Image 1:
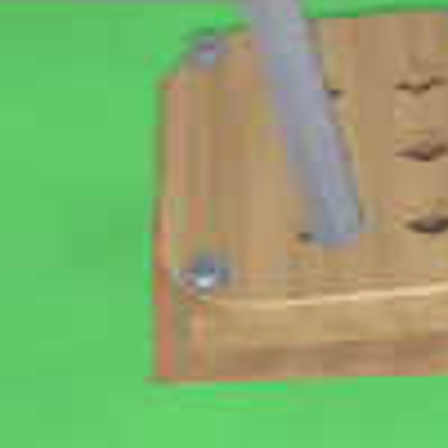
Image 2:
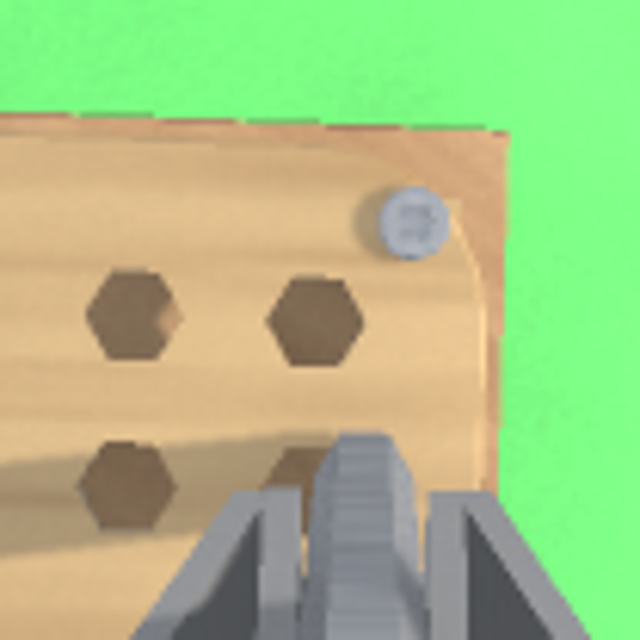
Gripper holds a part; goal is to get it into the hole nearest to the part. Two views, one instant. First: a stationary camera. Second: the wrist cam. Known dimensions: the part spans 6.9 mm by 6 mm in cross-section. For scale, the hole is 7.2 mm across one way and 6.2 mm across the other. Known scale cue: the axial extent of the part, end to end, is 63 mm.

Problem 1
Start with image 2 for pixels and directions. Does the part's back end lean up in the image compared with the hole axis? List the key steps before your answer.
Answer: Leading end at [364, 474]
30 mm back along its center line: [363, 564]
If it were straight, that would be at [383, 501]
The difference has a component of 63.2 px down in the image
At about 17.28 px/mm, that's 63.2 / 17.28 = 3.7 mm
Its back end leans asin(3.7 / 30) = 7° that way, so its leading end points up in the image
=> No
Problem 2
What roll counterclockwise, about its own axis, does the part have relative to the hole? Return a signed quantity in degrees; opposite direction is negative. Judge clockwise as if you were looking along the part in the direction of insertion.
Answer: 2
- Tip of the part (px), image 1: [338, 232]
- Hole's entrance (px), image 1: [325, 225]
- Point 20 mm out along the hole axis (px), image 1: [307, 86]
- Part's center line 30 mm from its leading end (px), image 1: [275, 15]
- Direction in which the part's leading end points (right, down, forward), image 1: [0.22, 0.79, 0.58]
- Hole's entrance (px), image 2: [310, 492]
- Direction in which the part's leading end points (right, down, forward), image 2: [-0.01, -0.11, 0.99]
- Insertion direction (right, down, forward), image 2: [-0.04, 0.01, 1.00]
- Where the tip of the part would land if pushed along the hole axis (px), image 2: [363, 473]
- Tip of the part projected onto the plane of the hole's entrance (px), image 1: [340, 246]
